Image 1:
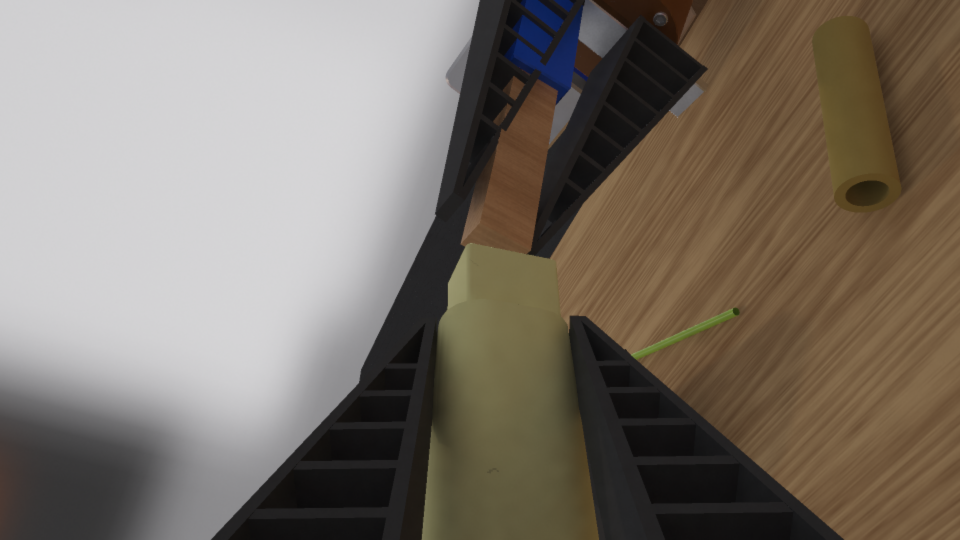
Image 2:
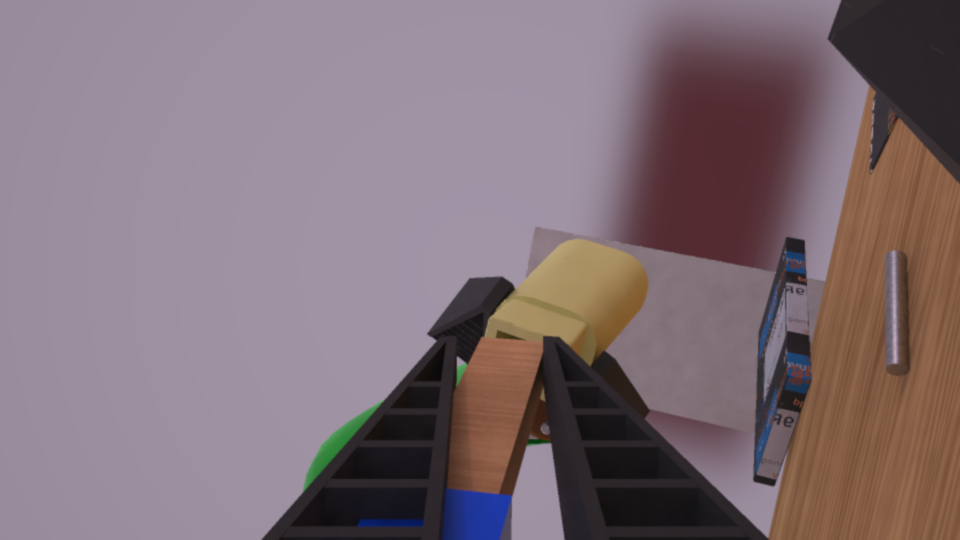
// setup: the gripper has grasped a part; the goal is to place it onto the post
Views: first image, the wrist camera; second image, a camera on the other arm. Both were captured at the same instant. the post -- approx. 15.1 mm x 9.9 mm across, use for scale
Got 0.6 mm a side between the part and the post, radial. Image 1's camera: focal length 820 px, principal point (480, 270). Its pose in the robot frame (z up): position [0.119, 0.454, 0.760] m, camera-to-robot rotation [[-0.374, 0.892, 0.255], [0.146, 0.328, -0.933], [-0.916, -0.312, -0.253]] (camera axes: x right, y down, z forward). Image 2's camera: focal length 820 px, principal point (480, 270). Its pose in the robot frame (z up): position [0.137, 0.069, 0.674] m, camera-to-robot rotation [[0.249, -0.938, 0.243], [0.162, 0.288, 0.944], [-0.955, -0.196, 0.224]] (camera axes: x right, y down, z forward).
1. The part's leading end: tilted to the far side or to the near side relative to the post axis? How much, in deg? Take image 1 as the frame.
1° to the near side

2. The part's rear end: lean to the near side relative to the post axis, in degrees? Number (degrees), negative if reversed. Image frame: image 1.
-1

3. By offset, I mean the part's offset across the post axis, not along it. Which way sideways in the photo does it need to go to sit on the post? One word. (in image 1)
left

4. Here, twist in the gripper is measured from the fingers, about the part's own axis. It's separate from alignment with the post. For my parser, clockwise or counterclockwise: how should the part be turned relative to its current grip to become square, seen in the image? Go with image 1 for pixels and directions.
counterclockwise

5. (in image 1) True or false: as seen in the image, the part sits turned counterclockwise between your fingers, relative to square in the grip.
False

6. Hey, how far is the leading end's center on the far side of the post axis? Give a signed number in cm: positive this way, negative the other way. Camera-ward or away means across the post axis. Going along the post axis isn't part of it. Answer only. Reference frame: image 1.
-0.5

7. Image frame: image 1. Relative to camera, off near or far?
Near

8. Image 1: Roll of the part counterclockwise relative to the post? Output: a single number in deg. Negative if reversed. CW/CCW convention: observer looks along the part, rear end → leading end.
12

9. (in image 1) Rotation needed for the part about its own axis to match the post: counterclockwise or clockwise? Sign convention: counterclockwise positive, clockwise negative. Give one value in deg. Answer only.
-12

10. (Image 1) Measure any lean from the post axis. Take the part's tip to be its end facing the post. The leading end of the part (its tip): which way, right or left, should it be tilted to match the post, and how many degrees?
Right, 10°
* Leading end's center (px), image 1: (501, 272)
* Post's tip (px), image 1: (495, 247)
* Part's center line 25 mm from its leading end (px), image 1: (504, 361)
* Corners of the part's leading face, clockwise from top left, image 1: (467, 241), (557, 259), (532, 300), (446, 284)
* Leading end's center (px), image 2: (522, 360)
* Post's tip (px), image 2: (513, 359)
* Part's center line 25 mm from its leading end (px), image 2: (550, 330)
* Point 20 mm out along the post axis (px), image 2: (525, 327)
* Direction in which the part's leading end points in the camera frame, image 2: [-0.36, 0.24, -0.90]
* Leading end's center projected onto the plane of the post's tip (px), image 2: (514, 381)
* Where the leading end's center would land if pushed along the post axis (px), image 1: (508, 235)
